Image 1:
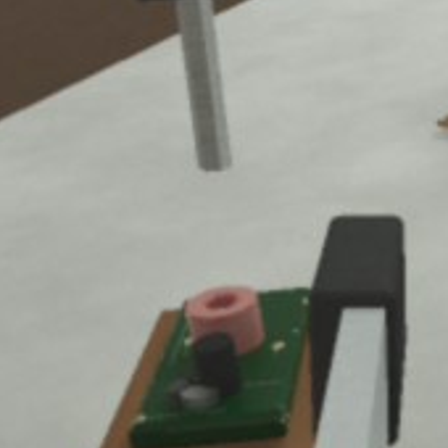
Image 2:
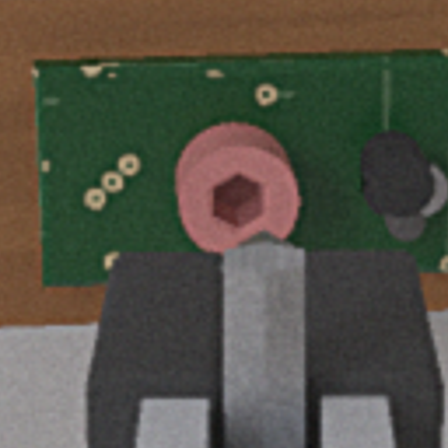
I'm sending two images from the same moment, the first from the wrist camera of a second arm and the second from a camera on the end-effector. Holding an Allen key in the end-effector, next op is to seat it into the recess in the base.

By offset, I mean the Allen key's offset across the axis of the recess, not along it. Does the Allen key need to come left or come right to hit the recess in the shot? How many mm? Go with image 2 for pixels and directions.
Left, 1.0 mm
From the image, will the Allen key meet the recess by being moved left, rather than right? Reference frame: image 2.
Yes
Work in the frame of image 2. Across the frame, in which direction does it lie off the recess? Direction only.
right
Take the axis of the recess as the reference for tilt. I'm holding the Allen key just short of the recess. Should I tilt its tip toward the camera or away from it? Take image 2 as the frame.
Toward the camera.
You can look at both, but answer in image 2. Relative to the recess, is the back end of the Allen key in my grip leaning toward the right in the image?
No
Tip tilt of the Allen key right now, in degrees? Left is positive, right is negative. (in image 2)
-5°
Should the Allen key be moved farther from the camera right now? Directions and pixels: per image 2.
Yes
